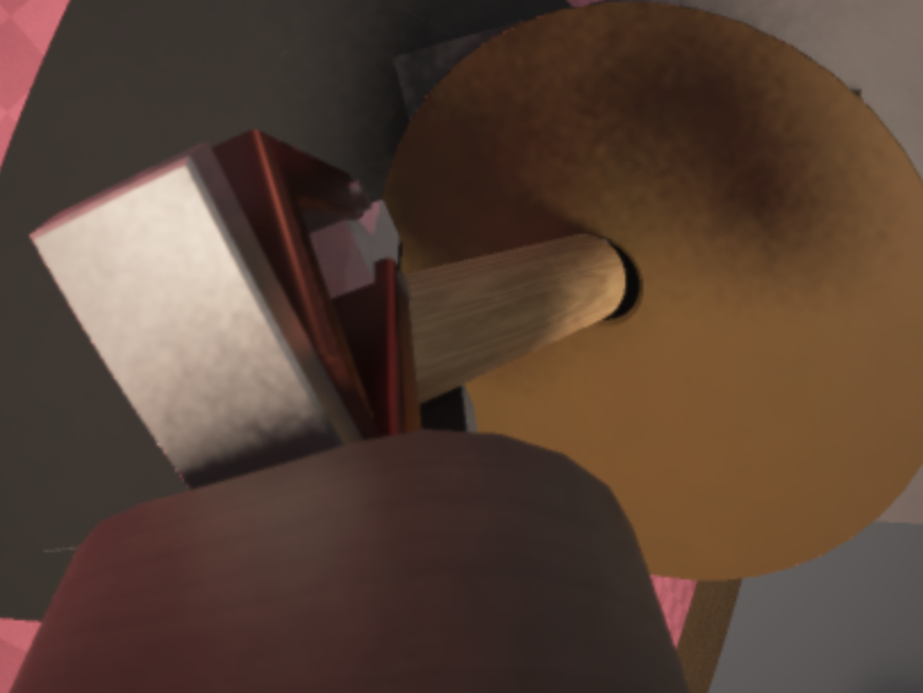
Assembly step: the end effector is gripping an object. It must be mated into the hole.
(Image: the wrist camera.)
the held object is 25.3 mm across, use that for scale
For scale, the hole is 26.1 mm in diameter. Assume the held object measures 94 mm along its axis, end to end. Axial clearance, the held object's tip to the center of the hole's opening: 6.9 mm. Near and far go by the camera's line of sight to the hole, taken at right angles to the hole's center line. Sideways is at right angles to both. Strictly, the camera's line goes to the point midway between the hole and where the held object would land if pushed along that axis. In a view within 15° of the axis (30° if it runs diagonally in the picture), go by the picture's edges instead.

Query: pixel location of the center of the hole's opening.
(597, 281)

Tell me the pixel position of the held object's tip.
(585, 278)

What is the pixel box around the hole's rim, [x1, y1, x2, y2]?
[558, 239, 638, 321]

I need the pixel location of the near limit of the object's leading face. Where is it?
(615, 251)

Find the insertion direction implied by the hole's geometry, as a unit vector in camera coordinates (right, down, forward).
[0.61, -0.34, 0.72]

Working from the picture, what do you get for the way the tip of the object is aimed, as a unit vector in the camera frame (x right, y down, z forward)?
[0.64, -0.13, 0.76]

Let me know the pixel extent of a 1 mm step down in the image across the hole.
3.4

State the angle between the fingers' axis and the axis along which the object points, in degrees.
42

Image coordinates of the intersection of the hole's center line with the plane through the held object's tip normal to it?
(588, 290)

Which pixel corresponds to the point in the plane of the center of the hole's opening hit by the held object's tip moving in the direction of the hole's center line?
(594, 269)
